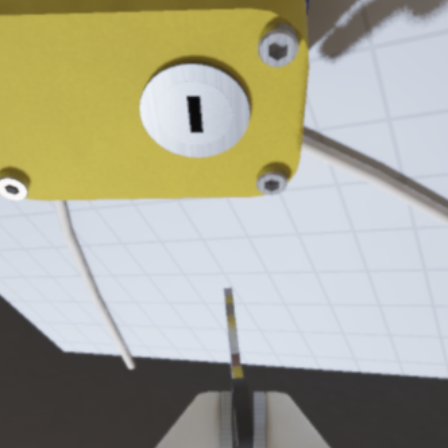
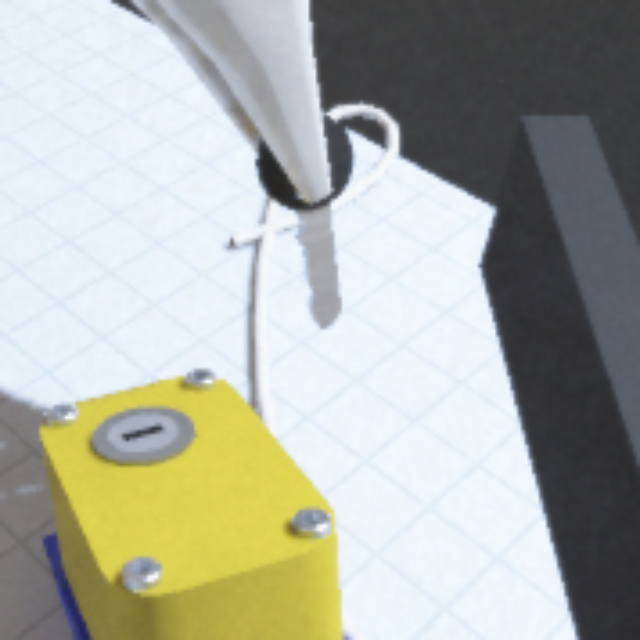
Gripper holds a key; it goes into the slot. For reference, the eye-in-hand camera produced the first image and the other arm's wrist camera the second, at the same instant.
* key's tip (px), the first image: (227, 290)
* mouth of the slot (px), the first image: (195, 114)
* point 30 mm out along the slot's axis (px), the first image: (188, 249)
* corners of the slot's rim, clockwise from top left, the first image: (185, 95), (200, 95), (203, 132), (190, 132)
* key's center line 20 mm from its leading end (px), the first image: (236, 365)
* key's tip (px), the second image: (324, 326)
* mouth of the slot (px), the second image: (143, 432)
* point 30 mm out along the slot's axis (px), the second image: (124, 289)
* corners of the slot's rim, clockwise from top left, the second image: (121, 435), (160, 424), (165, 430), (124, 441)
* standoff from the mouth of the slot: 10.0 mm
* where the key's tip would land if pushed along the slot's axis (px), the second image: (327, 371)
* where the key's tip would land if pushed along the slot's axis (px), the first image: (228, 255)

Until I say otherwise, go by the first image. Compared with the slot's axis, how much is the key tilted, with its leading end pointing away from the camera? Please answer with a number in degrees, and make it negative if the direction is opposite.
1

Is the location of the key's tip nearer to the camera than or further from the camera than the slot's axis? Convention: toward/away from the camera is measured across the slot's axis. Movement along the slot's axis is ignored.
further

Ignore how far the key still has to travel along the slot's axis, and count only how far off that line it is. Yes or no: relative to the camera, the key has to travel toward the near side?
Yes

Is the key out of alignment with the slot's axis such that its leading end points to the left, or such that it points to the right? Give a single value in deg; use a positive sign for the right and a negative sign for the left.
-6
